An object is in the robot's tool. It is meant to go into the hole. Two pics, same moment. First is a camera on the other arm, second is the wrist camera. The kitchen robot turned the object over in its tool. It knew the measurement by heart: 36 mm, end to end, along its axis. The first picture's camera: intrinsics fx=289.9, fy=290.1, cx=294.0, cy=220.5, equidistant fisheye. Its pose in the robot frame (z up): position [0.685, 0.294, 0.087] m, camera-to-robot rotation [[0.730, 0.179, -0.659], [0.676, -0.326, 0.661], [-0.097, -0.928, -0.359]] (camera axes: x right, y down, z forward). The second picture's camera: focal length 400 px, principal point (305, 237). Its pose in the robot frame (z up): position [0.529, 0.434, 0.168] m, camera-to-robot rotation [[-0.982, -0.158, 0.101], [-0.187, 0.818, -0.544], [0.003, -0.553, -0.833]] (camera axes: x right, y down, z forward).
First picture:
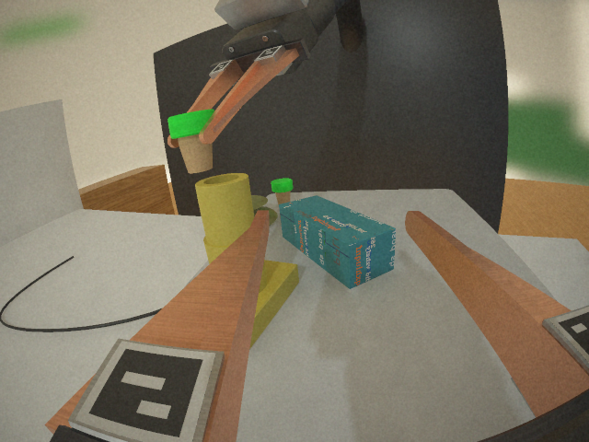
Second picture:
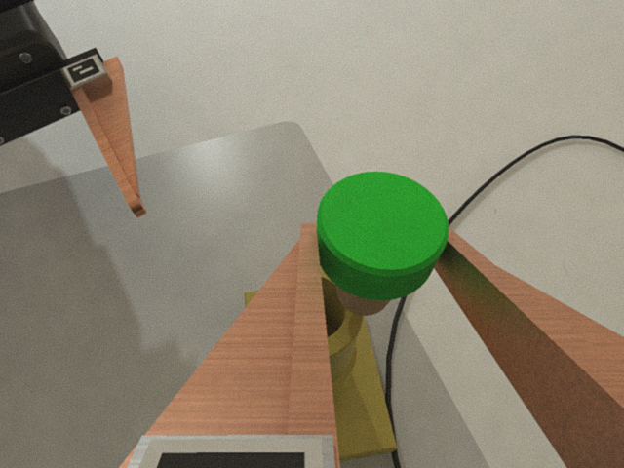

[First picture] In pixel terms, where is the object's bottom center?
(200, 170)
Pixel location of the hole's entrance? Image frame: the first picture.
(221, 179)
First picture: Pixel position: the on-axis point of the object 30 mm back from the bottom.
(192, 123)
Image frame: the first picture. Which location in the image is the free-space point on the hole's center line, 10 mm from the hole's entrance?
(218, 163)
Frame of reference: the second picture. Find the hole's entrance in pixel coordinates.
(310, 306)
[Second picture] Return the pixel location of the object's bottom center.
(363, 290)
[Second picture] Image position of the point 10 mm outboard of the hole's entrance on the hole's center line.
(310, 292)
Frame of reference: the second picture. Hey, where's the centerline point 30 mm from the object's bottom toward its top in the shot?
(378, 232)
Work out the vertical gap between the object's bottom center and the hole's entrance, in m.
0.0063 m
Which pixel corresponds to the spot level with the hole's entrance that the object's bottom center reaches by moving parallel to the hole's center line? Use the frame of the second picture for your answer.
(360, 299)
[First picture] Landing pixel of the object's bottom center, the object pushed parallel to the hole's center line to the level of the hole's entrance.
(202, 179)
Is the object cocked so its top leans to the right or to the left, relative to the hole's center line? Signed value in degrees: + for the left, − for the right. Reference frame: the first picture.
0.8
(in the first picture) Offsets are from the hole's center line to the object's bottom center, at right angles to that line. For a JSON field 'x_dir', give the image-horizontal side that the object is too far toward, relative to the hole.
left
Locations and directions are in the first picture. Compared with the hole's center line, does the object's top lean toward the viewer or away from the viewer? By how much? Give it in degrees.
Toward, 0.7 degrees
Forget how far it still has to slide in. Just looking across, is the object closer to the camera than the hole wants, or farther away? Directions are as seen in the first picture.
farther away
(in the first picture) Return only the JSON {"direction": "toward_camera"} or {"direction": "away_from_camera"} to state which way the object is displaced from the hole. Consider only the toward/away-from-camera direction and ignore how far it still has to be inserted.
{"direction": "away_from_camera"}
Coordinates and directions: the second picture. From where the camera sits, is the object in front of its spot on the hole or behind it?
behind
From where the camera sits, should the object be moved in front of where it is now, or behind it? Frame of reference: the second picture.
in front
